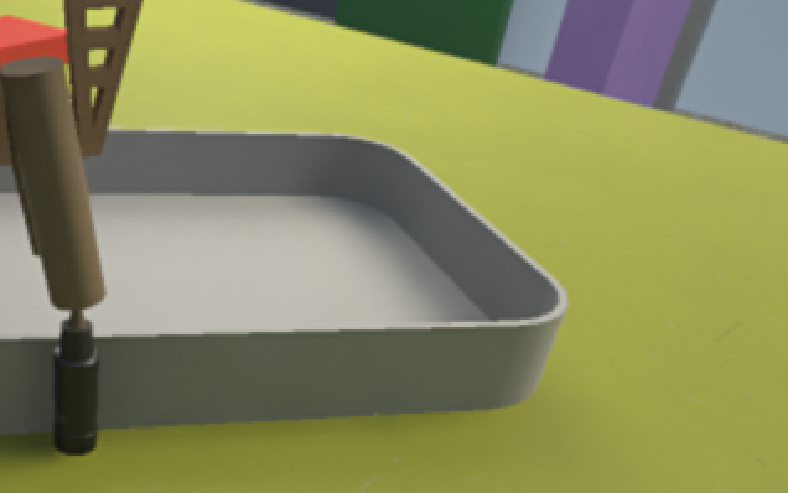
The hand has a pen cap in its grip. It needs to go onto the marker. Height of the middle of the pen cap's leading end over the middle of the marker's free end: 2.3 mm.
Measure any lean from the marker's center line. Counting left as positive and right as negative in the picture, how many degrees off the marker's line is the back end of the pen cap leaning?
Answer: 11°

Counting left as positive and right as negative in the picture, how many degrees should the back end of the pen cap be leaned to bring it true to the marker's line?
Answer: -11°

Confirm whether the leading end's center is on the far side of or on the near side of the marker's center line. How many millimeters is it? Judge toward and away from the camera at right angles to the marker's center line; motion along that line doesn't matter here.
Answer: Near side, 0.4 mm
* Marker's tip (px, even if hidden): (76, 305)
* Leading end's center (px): (78, 297)
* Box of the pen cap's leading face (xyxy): [50, 284, 106, 312]
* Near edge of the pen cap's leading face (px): (78, 311)
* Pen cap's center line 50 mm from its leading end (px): (33, 80)
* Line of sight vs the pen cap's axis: 63 degrees
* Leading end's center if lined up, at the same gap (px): (77, 297)
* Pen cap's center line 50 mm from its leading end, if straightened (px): (81, 78)
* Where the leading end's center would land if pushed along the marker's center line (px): (78, 306)
